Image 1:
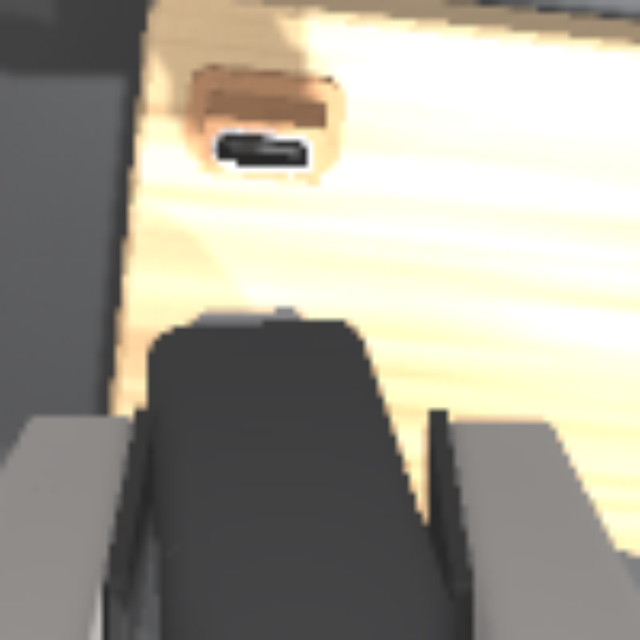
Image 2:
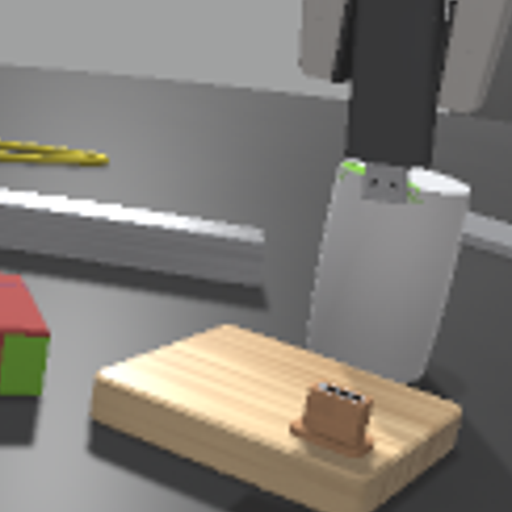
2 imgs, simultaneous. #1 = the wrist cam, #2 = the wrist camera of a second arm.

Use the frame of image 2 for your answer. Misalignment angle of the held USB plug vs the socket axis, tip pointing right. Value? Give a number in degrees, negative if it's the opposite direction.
6

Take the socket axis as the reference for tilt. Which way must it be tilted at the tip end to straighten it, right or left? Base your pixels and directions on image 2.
left
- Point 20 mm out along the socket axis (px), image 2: (364, 291)
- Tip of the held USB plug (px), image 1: (248, 324)

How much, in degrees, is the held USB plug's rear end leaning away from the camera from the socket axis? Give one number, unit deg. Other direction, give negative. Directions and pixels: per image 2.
1
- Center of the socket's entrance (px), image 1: (262, 151)
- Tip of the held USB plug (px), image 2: (384, 201)
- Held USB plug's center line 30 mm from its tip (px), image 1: (292, 557)
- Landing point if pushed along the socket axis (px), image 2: (341, 394)

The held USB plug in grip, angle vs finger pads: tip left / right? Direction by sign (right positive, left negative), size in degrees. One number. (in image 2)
7
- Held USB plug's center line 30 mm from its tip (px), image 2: (399, 33)
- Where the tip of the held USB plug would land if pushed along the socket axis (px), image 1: (260, 144)
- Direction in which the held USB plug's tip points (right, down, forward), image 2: [-0.05, 0.94, 0.35]
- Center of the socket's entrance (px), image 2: (341, 392)
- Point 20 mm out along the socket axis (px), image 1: (257, 237)
